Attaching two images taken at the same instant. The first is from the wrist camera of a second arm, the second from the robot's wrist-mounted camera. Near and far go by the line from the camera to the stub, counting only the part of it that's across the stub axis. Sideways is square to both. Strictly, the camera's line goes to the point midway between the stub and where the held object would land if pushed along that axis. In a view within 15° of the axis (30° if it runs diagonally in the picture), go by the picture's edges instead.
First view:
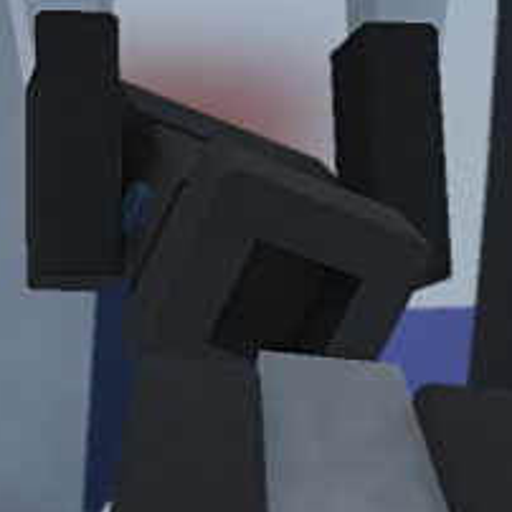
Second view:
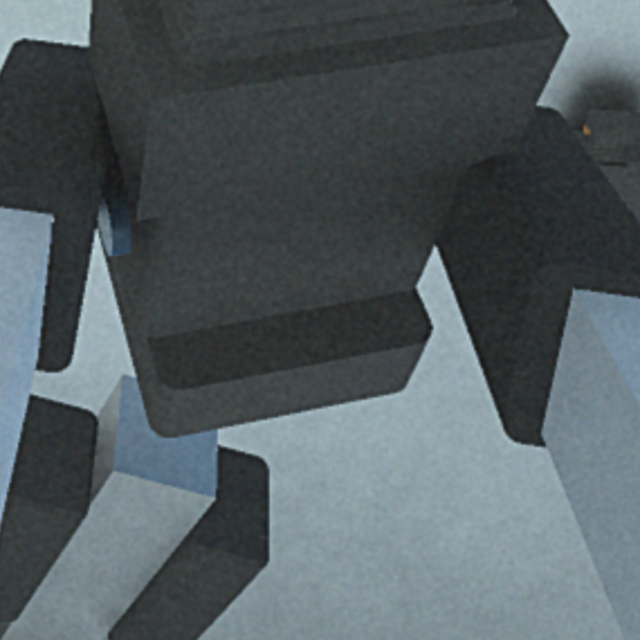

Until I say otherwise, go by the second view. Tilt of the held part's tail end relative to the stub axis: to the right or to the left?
left
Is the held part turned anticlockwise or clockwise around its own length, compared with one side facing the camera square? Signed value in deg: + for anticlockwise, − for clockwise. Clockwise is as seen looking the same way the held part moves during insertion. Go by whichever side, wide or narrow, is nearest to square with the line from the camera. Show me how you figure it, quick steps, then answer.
Across its leading end, its midline runs from (119, 316) to (364, 272)
Square to the camera, that would run from (121, 255) to (372, 333)
So it's rolled about 31° anticlockwise
So: 31
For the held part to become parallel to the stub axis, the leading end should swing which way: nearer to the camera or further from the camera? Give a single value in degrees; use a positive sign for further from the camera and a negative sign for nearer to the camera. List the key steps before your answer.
Leading end at (244, 294)
30 mm back along its center line: (301, 73)
If it were straight, that would be at (401, 62)
The difference has a component of 53.7 px nearer to the camera
At about 8.99 px/mm, that's 53.7 / 8.99 = 6.0 mm
Its tail end leans asin(6.0 / 30) = 12° that way, so its leading end points further from the camera
So: -12
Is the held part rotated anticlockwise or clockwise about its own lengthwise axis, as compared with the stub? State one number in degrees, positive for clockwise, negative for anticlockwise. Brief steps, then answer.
Across its leading end, its midline runs from (119, 316) to (364, 272)
Matched to the stub, that would run from (116, 276) to (373, 311)
So it's rolled about 20° anticlockwise
So: -20
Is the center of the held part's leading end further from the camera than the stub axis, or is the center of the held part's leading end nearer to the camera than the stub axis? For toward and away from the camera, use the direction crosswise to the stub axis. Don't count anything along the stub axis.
nearer
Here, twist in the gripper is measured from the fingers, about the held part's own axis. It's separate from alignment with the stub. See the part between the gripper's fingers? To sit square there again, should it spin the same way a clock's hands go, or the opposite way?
It should spin the same way as a clock's hands, by 20°.
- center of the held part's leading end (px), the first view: (283, 311)
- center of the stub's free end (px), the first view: (321, 422)
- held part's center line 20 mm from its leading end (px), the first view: (233, 233)
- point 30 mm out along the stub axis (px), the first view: (302, 304)
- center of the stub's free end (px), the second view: (168, 434)
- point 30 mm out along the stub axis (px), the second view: (287, 263)
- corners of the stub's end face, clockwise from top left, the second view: (122, 373), (218, 400), (215, 498), (113, 470)
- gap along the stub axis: 25.3 mm
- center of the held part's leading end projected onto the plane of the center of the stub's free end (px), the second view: (148, 434)
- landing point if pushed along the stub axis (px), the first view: (295, 412)
